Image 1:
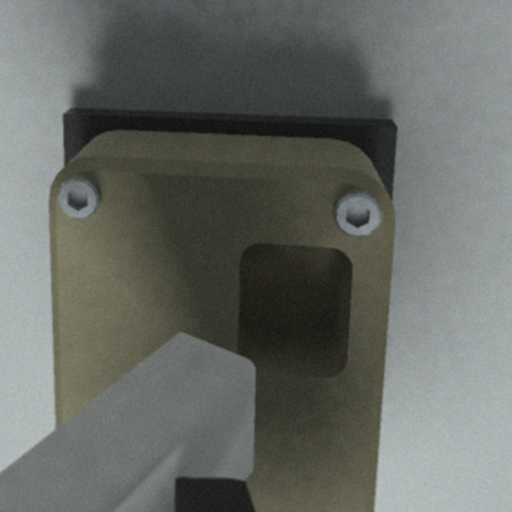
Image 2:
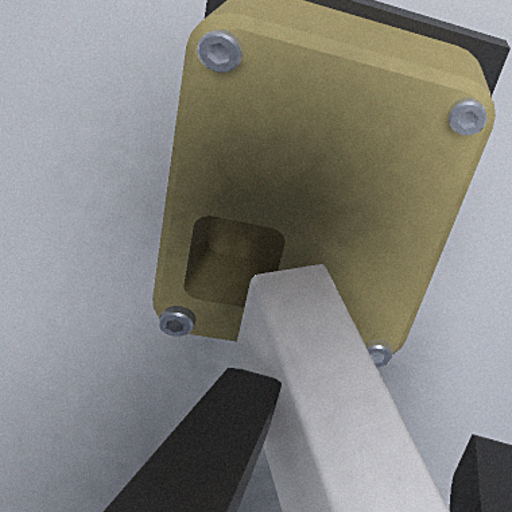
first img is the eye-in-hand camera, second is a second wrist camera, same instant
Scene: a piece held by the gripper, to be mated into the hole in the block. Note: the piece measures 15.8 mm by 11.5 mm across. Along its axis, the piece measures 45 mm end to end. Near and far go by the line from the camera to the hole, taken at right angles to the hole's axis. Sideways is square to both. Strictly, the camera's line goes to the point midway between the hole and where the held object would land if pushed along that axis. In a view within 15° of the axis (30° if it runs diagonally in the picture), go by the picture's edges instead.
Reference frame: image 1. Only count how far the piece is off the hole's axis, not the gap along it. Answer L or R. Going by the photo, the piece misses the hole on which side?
L

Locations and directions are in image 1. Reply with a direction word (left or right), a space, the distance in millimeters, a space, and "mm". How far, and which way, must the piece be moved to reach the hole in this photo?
right 10 mm

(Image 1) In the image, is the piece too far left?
Yes

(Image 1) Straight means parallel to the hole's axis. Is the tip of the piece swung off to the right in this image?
Yes.

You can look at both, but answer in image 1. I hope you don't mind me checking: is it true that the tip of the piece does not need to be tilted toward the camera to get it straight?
Yes

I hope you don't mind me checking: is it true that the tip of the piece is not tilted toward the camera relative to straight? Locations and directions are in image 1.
No

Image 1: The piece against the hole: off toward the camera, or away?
away

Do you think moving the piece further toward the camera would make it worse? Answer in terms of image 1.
No

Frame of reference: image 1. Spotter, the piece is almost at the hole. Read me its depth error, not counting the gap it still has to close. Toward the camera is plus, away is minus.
-6 mm
